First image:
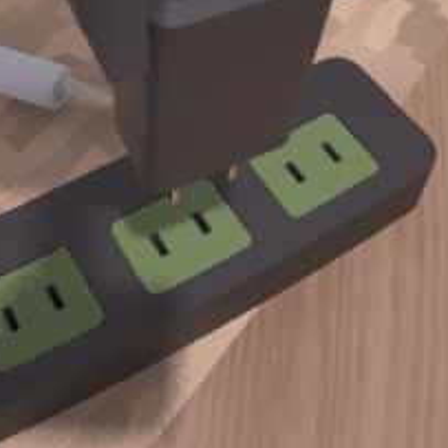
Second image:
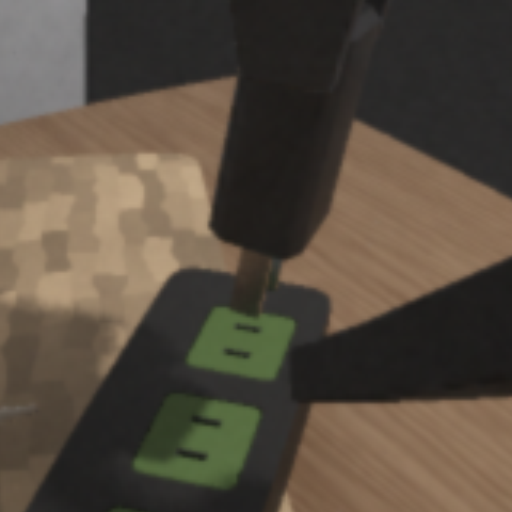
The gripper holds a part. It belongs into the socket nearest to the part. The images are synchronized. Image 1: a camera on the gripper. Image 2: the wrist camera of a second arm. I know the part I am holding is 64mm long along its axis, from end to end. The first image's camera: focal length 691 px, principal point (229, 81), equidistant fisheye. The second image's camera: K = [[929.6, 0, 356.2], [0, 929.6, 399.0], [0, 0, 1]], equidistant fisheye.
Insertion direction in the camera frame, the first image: [0.00, 0.66, 0.75]

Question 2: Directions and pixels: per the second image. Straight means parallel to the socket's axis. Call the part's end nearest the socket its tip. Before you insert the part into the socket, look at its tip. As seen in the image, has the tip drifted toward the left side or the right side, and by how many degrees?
The left side, 7 degrees

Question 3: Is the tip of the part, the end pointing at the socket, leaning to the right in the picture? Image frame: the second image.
No

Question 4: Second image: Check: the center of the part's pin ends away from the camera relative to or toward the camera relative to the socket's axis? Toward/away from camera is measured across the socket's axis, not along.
Toward
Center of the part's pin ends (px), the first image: (196, 179)
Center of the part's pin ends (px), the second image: (253, 300)
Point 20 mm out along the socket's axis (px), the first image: (175, 193)
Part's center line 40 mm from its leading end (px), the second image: (292, 124)
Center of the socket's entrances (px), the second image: (198, 437)
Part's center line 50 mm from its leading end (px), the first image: (218, 13)
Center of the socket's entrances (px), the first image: (180, 233)
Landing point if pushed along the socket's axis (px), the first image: (202, 266)
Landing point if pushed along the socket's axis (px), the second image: (244, 446)
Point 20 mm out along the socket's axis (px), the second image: (200, 369)
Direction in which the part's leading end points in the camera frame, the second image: [-0.24, 0.79, 0.57]
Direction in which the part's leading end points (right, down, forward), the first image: [-0.10, 0.60, 0.80]
